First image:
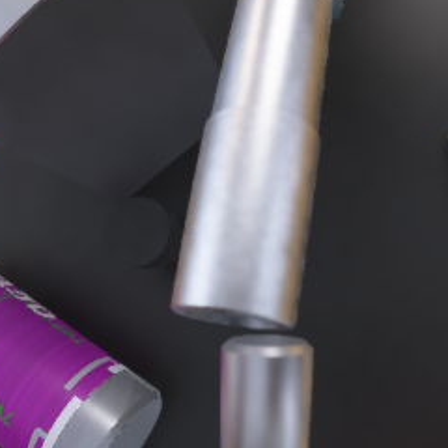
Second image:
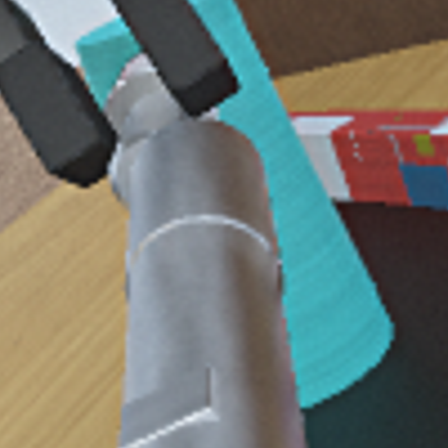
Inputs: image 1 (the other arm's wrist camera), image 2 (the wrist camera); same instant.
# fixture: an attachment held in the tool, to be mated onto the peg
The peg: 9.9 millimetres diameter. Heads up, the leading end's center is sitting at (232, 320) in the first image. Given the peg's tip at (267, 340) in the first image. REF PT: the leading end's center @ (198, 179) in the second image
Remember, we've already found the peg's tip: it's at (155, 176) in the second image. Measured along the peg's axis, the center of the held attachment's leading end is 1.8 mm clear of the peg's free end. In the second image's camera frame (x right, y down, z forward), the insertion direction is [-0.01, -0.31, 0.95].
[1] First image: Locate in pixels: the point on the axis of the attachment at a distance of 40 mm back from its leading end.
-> (280, 34)

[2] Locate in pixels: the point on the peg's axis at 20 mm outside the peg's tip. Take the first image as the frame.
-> (270, 153)

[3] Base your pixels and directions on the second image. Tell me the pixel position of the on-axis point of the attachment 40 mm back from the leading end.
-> (210, 401)

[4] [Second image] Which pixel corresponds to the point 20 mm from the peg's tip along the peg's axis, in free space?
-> (152, 212)

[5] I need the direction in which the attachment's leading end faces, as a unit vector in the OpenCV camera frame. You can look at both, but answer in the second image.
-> [-0.01, -0.55, 0.84]

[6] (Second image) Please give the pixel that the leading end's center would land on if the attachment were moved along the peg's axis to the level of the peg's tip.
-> (198, 176)

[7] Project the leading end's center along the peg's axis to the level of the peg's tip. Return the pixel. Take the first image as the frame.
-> (232, 336)

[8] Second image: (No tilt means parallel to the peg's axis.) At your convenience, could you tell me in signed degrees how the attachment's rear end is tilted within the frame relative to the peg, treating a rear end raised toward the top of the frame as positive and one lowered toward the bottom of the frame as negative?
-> -15°

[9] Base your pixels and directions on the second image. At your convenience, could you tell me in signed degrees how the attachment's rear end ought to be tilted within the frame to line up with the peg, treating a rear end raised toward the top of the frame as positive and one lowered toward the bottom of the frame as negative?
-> +15°

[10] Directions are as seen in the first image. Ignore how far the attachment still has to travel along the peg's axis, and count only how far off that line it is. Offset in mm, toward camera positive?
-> -2.4 mm
